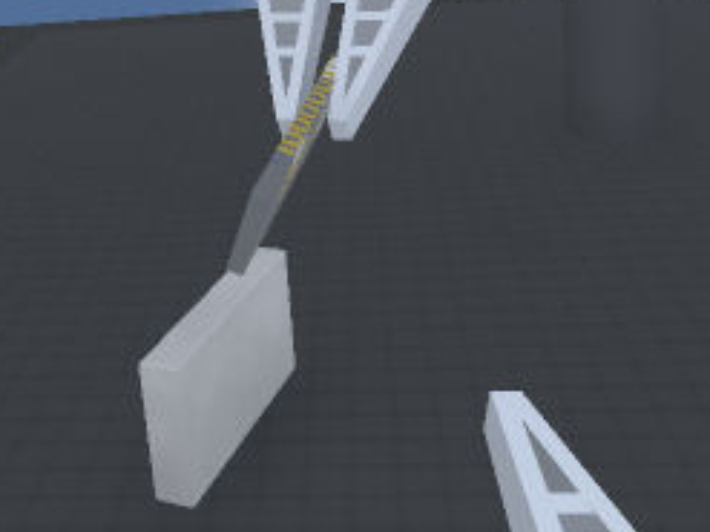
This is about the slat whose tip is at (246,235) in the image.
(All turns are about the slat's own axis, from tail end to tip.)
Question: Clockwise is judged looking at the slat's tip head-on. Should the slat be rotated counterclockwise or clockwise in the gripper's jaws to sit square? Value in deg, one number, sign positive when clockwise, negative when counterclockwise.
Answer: -23

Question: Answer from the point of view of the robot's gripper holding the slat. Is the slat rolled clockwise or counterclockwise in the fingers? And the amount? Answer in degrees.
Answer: counterclockwise, 23°

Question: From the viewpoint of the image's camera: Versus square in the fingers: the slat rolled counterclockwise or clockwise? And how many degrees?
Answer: clockwise, 23°

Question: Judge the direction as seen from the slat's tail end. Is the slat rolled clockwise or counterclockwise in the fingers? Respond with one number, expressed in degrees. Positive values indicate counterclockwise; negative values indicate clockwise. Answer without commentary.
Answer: 23
